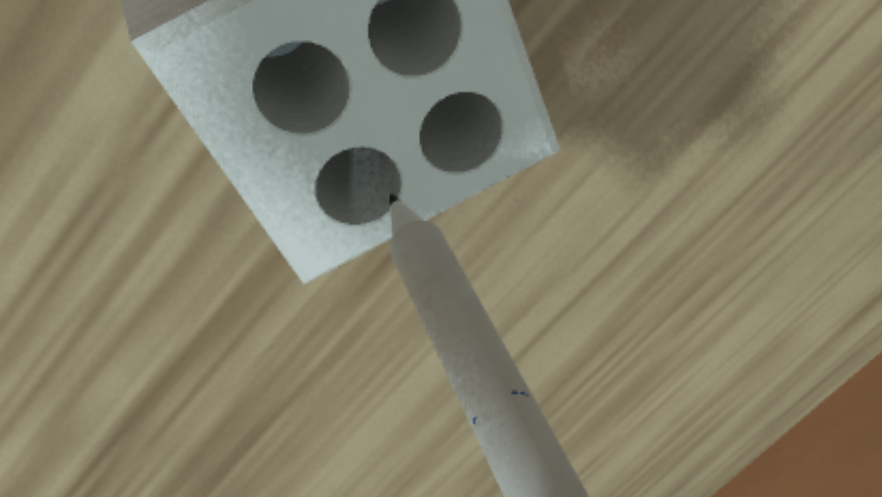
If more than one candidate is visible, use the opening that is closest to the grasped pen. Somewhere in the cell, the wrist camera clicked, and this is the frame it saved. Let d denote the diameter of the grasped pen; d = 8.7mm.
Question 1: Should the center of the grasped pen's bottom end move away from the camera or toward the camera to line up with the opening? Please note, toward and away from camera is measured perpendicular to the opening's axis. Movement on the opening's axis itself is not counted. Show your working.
Leading end at [391, 196], opening at [359, 188]
Gap along the axis ≈ 1.3 mm
Pushed straight in, it lands at [389, 192]
Its miss has a component of 16.1 px away from the camera
Scale that way ≈ 5.31 px/mm
Offset = 16.1 / 5.31 = 3.0 mm
Answer: toward
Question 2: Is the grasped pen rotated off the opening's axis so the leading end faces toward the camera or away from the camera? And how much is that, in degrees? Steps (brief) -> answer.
Leading end at [391, 196]
50 mm back along its center line: [482, 372]
If it were straight, that would be at [489, 396]
The difference has a component of 24.0 px toward the camera
At about 5.19 px/mm, that's 24.0 / 5.19 = 4.6 mm
Its rear end leans asin(4.6 / 50) = 5° that way, so its leading end points away from the camera
Answer: away, 5 degrees
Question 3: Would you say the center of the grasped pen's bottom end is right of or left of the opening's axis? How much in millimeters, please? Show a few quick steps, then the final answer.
Leading end at [391, 196], opening at [359, 188]
Gap along the axis ≈ 1.3 mm
Pushed straight in, it lands at [389, 192]
Its miss has a component of 25.9 px right
Scale that way ≈ 6.06 px/mm
Offset = 25.9 / 6.06 = 4.3 mm
Answer: right, 4.3 mm
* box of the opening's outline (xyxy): [315, 148, 401, 225]
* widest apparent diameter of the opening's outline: 87 px
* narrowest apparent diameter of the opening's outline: 76 px
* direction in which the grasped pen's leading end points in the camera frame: [-0.35, -0.66, 0.67]
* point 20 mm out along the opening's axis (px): [391, 259]
